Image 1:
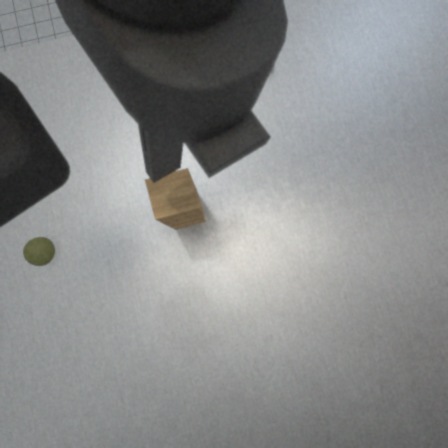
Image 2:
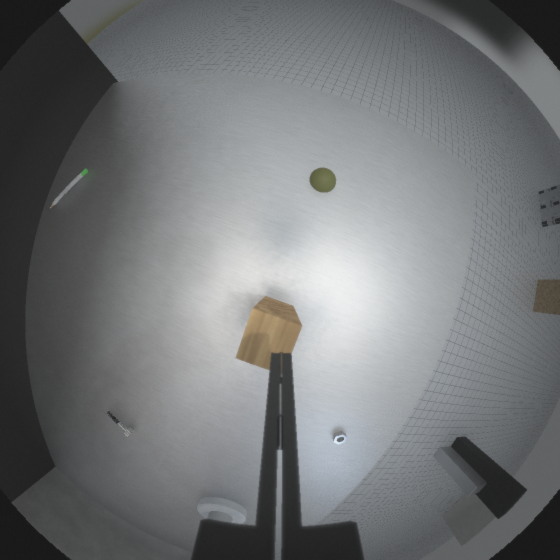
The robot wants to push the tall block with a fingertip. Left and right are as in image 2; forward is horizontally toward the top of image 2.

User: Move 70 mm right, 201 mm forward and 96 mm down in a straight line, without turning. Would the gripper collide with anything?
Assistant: No
